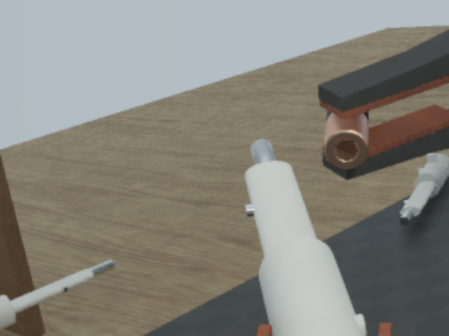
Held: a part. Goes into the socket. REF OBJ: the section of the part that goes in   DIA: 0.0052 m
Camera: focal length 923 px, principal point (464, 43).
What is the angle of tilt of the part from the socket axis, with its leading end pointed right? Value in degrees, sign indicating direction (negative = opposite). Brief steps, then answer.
Leading end at (261, 147)
50 mm back along its center line: (293, 257)
If it were straight, that would be at (235, 262)
The difference has a component of 57.3 px right
At about 5.11 px/mm, that's 57.3 / 5.11 = 11.2 mm
Its rear end leans asin(11.2 / 50) = 13° that way, so its leading end points left
Answer: -13

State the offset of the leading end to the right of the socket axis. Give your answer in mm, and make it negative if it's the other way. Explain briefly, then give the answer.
Leading end at (261, 147), socket at (346, 150)
Gap along the axis ≈ 0.7 mm
Pushed straight in, it lands at (261, 146)
Its miss has a component of 84.8 px left
Scale that way ≈ 4.04 px/mm
Offset = 84.8 / 4.04 = 21.0 mm
Answer: -21.0

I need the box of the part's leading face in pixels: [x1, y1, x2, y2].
[250, 138, 271, 157]

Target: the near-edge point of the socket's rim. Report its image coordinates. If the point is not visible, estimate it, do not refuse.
(347, 140)

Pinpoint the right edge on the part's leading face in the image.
(271, 148)

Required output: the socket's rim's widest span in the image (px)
23

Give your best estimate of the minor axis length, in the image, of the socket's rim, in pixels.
21

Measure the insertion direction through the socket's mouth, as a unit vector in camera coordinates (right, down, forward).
[-0.10, -0.35, 0.93]

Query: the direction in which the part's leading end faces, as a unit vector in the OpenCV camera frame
[-0.33, -0.34, 0.88]

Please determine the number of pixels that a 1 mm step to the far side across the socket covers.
3.6

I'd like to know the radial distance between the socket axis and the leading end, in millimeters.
21.0
